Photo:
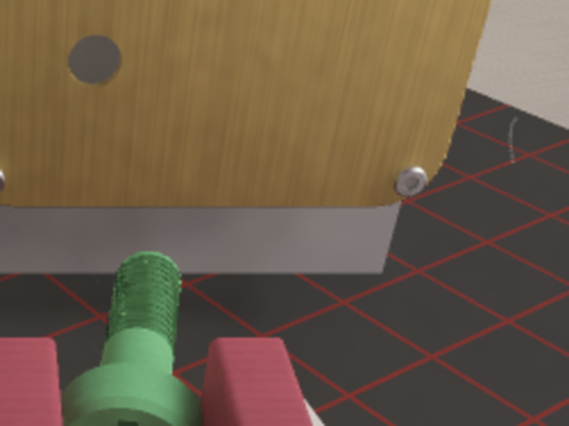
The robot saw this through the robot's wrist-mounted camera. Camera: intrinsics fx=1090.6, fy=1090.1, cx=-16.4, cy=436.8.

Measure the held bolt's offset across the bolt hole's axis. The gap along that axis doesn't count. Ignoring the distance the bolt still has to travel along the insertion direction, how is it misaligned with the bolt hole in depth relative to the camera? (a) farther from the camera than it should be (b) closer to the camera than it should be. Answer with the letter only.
a
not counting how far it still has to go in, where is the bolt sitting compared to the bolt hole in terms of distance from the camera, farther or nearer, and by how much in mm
farther, 6.2 mm
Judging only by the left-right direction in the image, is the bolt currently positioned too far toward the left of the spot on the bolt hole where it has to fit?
No
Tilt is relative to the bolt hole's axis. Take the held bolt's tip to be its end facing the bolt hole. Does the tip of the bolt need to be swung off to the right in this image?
No.
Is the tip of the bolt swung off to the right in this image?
Yes.
